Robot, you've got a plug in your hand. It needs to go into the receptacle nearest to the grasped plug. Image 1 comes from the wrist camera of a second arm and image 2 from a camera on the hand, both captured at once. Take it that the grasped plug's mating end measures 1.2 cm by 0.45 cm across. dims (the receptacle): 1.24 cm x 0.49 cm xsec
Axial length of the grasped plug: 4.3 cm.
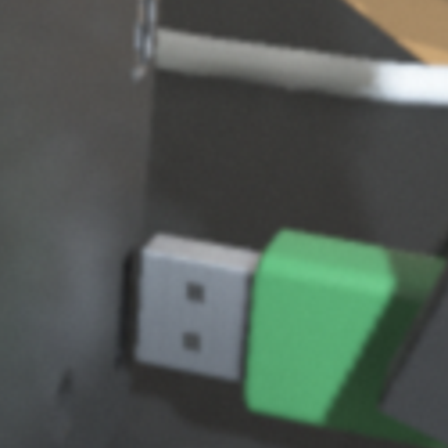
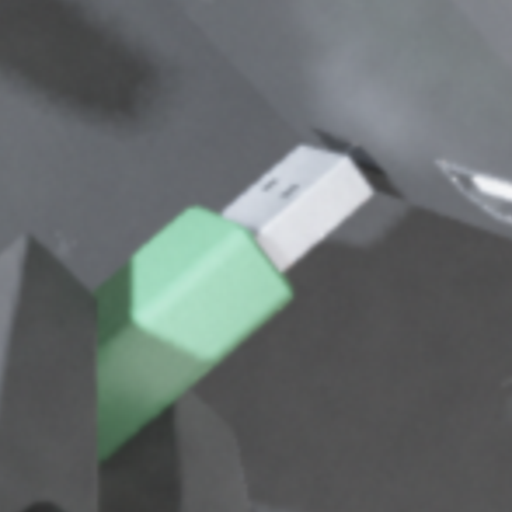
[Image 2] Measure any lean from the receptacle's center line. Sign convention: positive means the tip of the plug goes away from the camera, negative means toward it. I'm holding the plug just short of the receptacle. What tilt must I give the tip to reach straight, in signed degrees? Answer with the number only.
-3

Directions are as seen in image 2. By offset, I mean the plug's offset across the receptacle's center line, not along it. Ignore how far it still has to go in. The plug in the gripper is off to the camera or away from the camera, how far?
To the camera, 1.9 mm.

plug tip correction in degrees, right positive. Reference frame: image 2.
-6

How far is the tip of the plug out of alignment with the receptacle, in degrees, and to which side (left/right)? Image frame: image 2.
6 degrees, right
